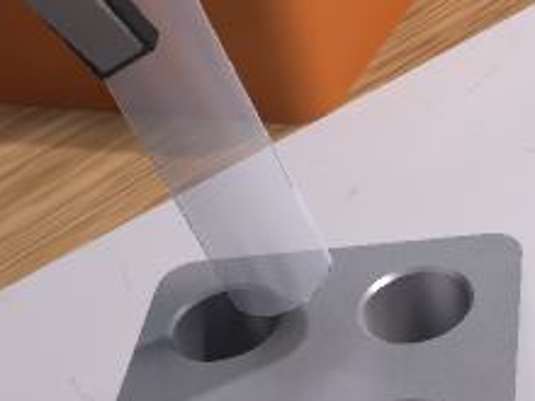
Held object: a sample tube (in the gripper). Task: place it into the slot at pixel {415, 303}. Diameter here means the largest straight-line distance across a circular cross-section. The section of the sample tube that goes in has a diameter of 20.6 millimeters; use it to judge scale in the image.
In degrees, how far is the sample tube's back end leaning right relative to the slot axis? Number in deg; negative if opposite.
-10

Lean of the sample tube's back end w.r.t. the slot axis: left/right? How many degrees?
10 deg left

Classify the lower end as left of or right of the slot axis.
left

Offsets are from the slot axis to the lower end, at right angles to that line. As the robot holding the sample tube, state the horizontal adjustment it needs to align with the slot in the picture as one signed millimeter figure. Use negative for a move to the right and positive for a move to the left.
-23.5 mm
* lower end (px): (284, 282)
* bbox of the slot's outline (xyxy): [361, 268, 469, 340]
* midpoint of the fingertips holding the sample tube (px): (143, 13)
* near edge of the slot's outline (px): (426, 337)
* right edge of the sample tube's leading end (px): (328, 263)
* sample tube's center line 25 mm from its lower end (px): (231, 185)
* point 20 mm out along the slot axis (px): (396, 224)
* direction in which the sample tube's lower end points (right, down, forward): [0.29, 0.77, 0.57]
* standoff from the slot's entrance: 8.5 mm
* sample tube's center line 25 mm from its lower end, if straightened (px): (253, 180)
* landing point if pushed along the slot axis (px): (294, 314)
